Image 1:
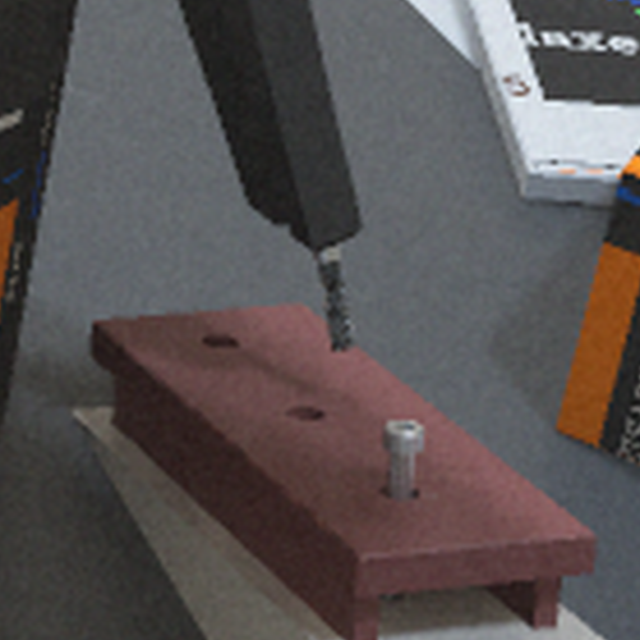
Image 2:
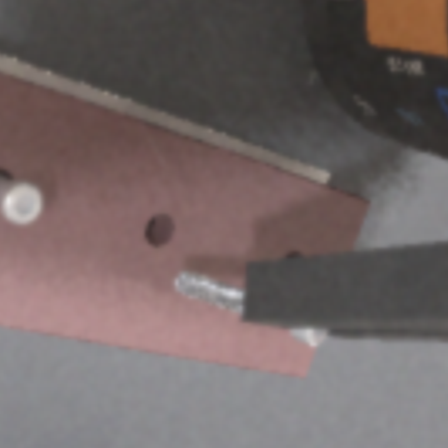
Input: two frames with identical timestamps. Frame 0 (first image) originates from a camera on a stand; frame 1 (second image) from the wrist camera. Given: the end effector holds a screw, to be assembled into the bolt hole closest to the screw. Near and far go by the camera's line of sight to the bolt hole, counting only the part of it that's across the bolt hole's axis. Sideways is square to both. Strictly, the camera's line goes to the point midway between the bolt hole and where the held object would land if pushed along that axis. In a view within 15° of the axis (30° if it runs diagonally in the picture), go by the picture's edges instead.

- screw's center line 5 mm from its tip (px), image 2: (213, 291)
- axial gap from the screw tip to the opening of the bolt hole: 8 mm

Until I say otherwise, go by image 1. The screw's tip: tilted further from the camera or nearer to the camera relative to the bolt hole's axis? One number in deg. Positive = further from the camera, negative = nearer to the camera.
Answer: -11
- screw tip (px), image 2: (183, 281)
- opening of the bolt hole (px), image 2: (160, 230)
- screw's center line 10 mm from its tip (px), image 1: (330, 268)
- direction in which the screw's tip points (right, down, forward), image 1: [0.16, 0.99, 0.04]
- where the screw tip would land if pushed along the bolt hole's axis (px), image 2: (151, 263)
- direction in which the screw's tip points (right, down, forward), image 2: [-0.86, -0.27, 0.43]
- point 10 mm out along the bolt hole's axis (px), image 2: (201, 252)

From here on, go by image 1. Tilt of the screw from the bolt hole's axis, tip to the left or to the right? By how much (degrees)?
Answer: 12° right

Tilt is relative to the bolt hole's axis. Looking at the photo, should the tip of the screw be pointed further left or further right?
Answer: It should be pointed further left.
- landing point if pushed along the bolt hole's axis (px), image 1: (338, 409)

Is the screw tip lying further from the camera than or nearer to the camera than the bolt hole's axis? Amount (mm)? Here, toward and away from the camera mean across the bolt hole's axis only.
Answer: 3 mm further

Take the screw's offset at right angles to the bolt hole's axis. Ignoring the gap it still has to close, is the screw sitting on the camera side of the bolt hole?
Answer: No

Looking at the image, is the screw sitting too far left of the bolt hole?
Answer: No

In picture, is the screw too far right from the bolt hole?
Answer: Yes
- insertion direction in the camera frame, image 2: [-0.69, -0.34, 0.64]
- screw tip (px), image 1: (342, 349)
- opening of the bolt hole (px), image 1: (305, 413)

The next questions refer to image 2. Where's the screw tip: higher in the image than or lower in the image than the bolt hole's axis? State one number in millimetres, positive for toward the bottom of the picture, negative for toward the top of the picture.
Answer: +4

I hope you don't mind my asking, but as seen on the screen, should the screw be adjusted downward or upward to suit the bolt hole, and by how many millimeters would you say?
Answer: Upward, 4 mm
